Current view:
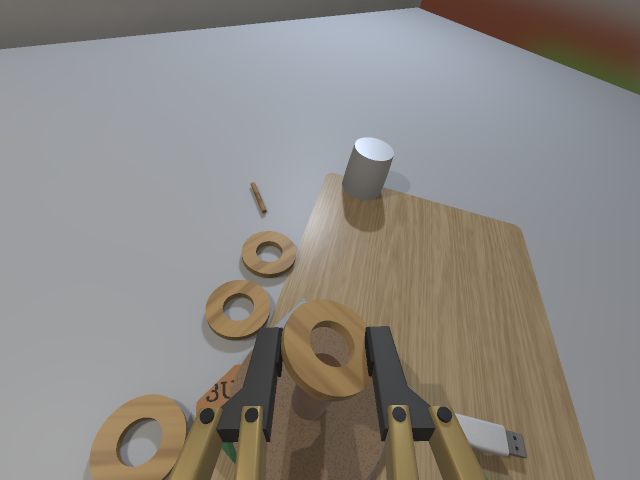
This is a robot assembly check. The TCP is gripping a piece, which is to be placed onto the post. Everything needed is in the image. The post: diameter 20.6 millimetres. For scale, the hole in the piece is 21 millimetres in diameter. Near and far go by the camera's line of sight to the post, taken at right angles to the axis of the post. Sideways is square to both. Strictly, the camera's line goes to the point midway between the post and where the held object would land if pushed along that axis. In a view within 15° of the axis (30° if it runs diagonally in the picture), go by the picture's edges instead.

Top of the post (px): [322, 375]
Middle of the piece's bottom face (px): [327, 348]
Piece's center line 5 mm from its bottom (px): [331, 343]
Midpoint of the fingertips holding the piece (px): [324, 334]
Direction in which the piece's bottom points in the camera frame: [-0.35, 0.67, 0.65]
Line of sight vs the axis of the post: 18°
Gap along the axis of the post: 12.3 mm
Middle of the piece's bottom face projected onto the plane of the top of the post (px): [322, 358]
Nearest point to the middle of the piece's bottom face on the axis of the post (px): [327, 367]
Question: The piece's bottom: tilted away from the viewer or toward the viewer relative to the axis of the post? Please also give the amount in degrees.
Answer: 10° toward
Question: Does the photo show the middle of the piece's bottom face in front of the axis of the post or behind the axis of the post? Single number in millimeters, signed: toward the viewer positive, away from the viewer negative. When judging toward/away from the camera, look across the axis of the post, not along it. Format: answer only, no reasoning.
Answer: -7.1
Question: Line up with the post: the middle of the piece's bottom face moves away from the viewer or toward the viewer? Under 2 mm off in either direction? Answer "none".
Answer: Toward
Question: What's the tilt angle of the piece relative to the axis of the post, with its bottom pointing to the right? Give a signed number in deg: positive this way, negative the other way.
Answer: -7
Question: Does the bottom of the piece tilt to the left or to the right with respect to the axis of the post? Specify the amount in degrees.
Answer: 7° left
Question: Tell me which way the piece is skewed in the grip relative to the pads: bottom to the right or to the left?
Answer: Left
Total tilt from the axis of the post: 13°
